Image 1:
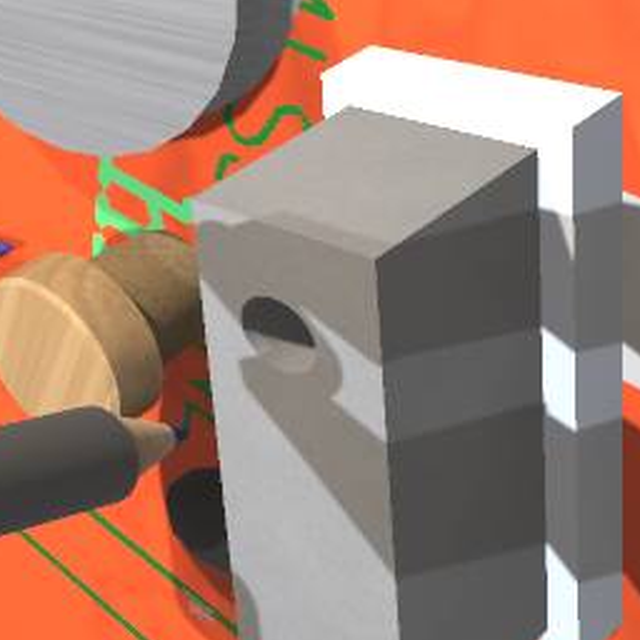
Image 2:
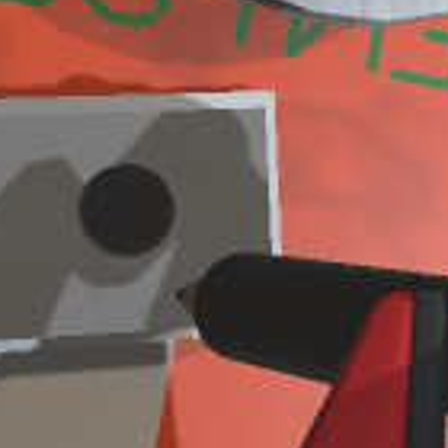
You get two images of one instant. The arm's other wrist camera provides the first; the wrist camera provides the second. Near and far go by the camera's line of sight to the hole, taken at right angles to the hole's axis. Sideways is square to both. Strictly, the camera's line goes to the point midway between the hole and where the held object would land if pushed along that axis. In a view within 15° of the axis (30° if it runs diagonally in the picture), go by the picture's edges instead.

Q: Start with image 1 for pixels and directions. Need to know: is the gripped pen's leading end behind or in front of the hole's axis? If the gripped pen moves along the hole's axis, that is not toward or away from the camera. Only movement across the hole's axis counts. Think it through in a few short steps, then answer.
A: Leading end at (184,432), hole at (277,334)
Gap along the axis ≈ 26.5 mm
Pushed straight in, it lands at (336,325)
Its miss has a component of 51.3 px toward the viewer
Scale that way ≈ 5.75 px/mm
Offset = 51.3 / 5.75 = 8.9 mm
So: in front
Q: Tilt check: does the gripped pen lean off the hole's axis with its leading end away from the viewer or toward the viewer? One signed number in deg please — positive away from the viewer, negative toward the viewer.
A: 18
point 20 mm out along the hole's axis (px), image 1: (167,410)
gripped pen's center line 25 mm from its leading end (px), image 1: (26,472)
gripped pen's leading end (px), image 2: (181,294)
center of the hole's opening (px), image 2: (126,210)
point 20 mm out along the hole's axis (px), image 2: (126,211)
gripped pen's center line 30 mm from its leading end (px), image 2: (329,321)
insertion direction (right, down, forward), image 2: [-0.28, 0.02, 0.96]
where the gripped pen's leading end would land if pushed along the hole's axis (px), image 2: (173,281)
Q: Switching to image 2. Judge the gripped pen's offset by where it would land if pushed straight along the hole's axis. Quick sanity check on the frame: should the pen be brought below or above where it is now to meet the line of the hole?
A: Above
